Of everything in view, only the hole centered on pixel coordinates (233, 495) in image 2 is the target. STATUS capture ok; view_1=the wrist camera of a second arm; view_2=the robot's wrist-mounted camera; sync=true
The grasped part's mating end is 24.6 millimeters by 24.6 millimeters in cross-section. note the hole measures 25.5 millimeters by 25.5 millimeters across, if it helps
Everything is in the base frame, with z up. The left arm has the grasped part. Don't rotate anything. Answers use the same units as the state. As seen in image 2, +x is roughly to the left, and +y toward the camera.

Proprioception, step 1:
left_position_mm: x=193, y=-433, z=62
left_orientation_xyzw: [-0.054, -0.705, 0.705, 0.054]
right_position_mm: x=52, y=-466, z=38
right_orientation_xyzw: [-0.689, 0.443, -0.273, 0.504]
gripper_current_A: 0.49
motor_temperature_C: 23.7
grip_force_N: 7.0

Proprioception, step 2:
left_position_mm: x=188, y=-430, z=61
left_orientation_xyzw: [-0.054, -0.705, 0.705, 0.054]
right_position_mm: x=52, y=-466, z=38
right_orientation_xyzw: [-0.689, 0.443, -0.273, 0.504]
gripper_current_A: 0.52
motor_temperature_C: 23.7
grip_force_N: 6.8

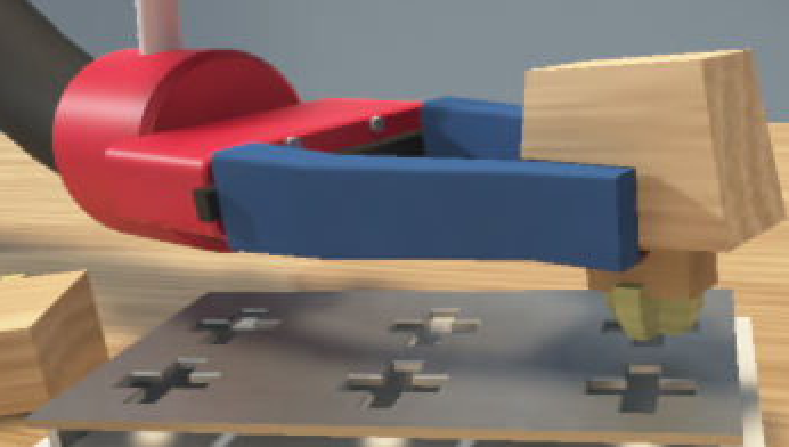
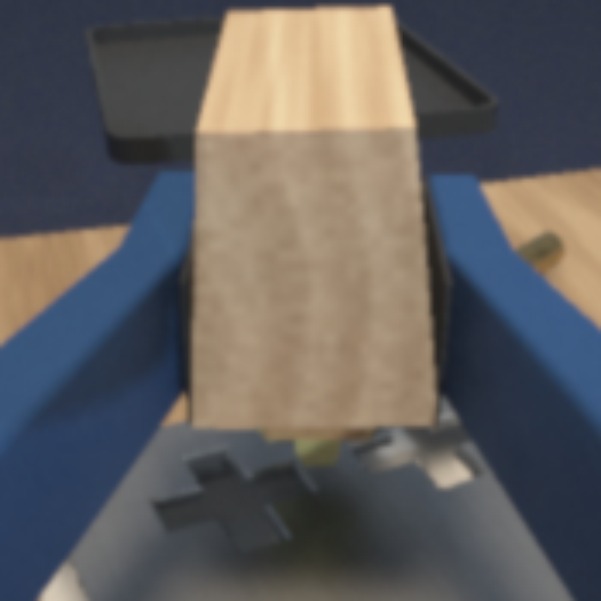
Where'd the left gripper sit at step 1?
x=193, y=-433, z=62

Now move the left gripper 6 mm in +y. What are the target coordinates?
x=188, y=-424, z=61
